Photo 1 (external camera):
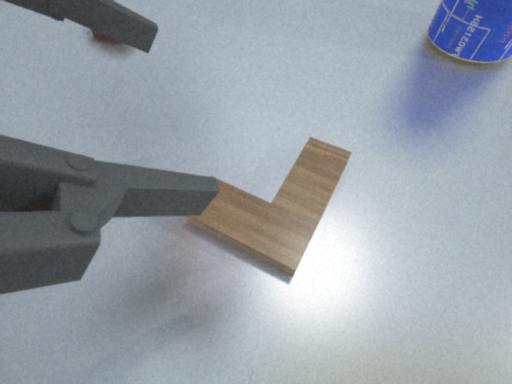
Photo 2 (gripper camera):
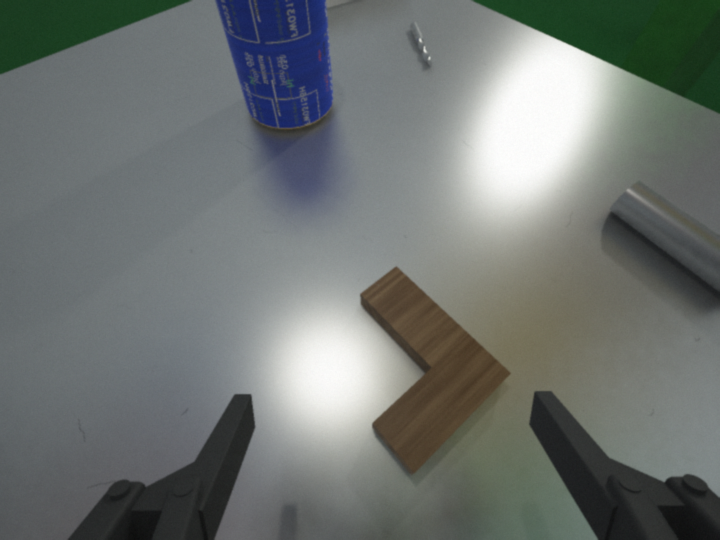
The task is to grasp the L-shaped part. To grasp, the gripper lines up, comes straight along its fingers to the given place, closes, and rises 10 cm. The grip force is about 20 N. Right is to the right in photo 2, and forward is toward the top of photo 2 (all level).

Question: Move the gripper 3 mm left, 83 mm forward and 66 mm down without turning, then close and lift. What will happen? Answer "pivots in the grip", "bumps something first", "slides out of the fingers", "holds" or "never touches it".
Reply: slides out of the fingers

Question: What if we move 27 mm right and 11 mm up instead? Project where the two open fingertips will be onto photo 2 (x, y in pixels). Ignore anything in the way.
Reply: (330, 404) and (630, 401)

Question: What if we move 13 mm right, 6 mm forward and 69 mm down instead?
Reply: (314, 426) and (502, 424)

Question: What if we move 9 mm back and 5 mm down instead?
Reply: (253, 441) and (531, 438)

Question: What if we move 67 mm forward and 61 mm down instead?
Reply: (297, 307) and (463, 305)

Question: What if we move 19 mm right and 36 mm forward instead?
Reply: (315, 312) and (558, 309)

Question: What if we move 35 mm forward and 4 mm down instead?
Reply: (268, 318) and (506, 315)

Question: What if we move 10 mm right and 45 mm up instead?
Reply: (250, 372) and (649, 368)

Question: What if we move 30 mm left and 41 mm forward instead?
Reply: (191, 301) and (430, 298)
